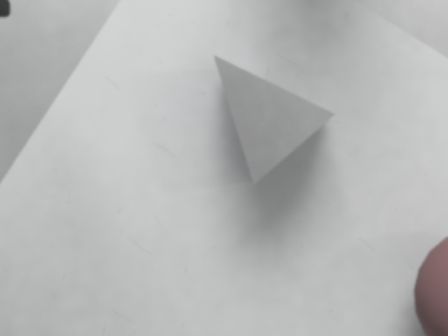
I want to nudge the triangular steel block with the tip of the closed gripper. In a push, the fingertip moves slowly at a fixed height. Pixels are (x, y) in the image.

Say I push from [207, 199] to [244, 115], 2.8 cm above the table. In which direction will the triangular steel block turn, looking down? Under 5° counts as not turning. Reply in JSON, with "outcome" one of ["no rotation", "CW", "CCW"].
{"outcome": "CW"}
